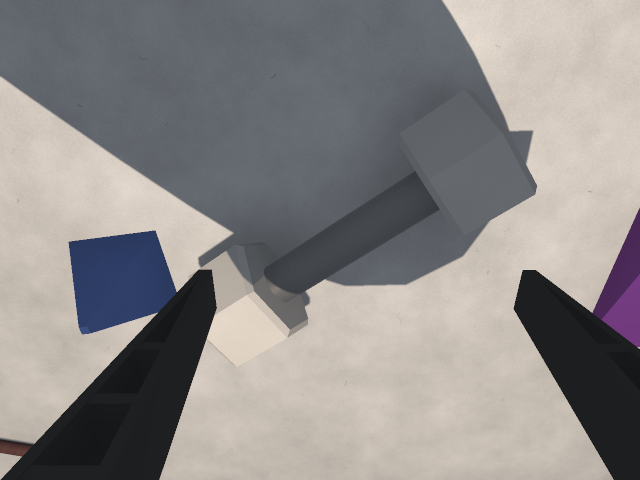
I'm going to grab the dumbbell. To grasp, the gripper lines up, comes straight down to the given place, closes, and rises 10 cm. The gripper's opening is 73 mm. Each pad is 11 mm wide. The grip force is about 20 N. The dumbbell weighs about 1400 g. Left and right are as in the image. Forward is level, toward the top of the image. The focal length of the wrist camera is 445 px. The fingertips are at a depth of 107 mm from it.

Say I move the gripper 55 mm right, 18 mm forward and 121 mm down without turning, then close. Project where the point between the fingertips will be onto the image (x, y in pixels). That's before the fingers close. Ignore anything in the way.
(463, 113)

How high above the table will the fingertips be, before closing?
37 mm

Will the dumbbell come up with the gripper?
No.
